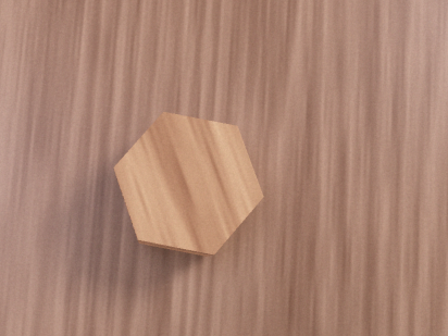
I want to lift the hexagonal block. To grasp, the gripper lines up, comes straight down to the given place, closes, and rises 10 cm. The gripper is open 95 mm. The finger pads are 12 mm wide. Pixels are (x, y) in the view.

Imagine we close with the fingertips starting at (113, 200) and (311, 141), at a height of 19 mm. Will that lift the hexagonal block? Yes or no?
Yes
